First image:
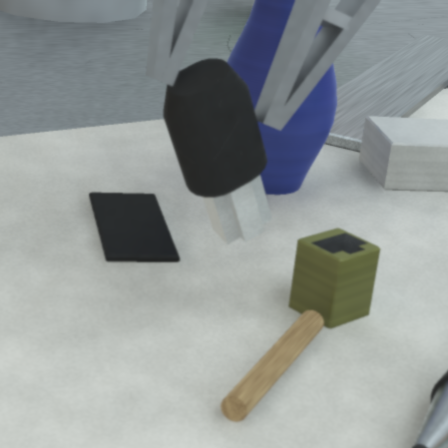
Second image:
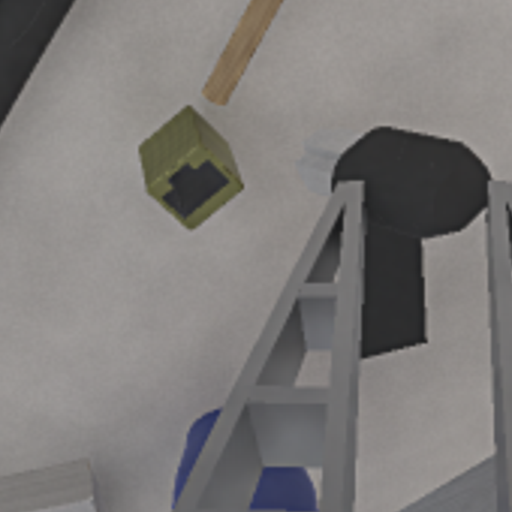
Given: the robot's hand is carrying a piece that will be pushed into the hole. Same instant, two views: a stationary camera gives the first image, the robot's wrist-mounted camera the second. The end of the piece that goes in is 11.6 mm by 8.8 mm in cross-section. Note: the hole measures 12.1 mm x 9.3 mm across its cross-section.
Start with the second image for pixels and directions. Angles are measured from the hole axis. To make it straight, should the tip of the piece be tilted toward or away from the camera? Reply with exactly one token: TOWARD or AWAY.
TOWARD

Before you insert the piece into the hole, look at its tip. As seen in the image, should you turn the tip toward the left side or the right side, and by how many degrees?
The right side, 25 degrees

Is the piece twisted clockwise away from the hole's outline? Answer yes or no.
Yes

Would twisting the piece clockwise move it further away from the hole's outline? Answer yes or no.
Yes

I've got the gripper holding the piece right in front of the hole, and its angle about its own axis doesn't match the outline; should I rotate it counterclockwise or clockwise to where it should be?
Rotate it 14° counterclockwise.

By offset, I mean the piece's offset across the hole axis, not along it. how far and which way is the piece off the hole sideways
24.7 mm right
